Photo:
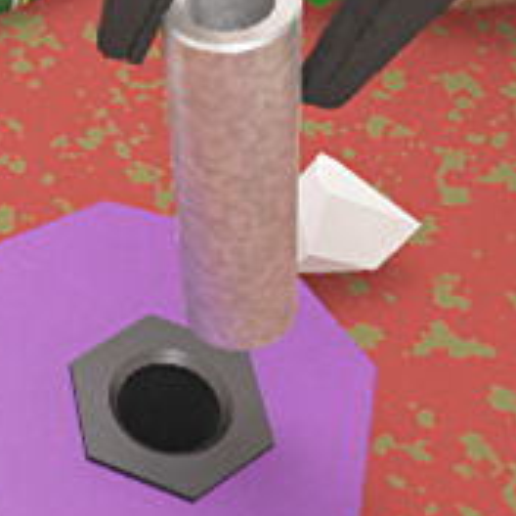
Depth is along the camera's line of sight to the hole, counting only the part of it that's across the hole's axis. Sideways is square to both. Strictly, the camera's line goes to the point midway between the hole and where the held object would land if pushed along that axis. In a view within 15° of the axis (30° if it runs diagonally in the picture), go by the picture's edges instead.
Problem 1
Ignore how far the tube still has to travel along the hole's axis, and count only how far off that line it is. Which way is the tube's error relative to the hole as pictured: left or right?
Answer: Right
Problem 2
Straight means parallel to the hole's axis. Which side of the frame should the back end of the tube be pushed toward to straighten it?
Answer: Right
